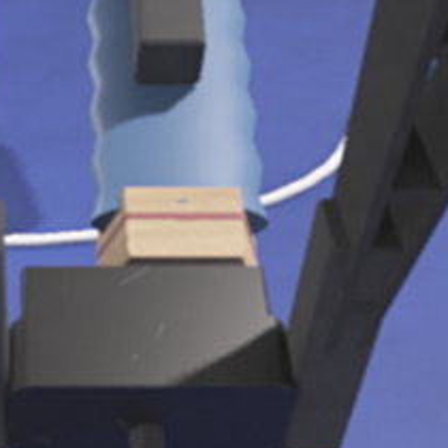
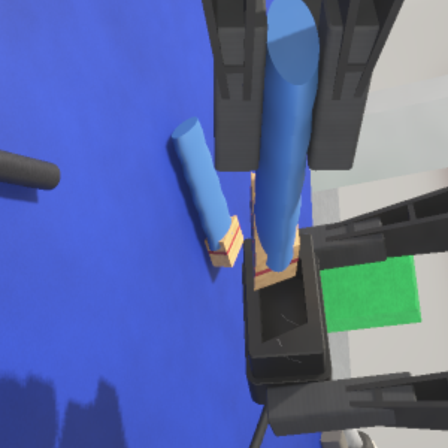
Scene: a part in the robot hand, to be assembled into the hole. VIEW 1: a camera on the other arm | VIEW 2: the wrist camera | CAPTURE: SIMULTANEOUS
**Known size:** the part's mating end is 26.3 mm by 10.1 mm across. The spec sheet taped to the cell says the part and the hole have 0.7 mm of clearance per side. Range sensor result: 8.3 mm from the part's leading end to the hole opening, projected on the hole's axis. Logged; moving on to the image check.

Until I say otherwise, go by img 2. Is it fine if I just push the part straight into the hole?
Not yet. Tilt the part's rear end 7 degrees left, pivoting on its tip. Shift the part 1.1 mm right and 7.7 mm towards the camera. Then guide it straight in.
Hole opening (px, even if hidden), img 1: (137, 308)
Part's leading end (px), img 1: (182, 275)
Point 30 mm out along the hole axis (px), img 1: (128, 177)
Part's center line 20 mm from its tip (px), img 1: (176, 178)
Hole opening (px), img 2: (281, 291)
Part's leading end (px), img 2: (271, 247)
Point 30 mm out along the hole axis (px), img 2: (273, 218)
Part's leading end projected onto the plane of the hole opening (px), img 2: (274, 266)
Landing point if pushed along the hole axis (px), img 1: (187, 314)
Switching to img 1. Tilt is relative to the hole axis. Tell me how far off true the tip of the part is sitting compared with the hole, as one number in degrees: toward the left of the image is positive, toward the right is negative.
2°
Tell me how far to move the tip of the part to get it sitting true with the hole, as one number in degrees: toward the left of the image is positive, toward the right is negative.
-2°
